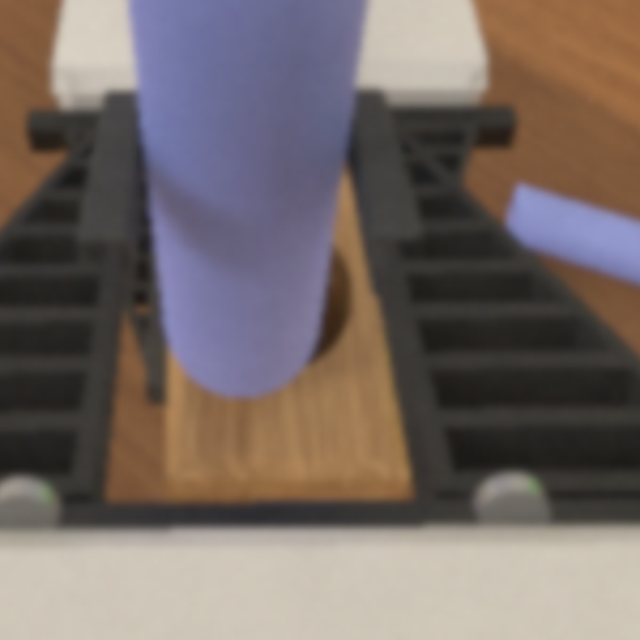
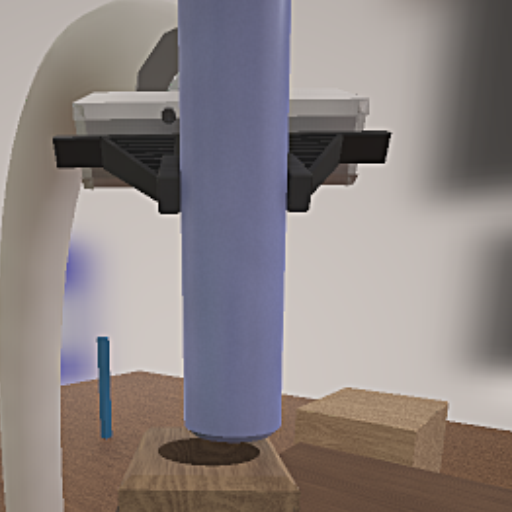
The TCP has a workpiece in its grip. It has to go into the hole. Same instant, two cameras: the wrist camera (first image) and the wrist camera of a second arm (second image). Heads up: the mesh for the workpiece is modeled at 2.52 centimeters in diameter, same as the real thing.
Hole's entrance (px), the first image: (277, 290)
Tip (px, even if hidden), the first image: (241, 318)
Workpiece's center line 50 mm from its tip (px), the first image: (244, 172)
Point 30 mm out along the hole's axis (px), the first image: (281, 217)
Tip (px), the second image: (232, 430)
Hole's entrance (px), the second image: (208, 450)
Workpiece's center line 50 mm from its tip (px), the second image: (233, 232)
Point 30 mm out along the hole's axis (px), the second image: (210, 330)
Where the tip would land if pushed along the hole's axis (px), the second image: (231, 444)
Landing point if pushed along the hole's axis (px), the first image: (241, 326)
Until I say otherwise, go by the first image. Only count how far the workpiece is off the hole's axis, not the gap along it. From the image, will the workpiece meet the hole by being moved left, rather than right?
No
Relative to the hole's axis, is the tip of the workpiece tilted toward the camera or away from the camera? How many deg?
Toward, 2°
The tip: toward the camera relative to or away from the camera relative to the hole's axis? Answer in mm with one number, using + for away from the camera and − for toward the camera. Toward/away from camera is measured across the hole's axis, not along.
-6.1
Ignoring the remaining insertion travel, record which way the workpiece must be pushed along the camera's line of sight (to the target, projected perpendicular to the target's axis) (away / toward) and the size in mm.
Away, 6.1 mm
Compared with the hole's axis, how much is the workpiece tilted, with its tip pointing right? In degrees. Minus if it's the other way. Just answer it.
-1
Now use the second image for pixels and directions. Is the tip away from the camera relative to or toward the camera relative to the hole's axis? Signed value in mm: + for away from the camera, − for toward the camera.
6.2
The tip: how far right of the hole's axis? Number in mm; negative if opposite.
5.9
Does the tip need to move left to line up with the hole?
Yes
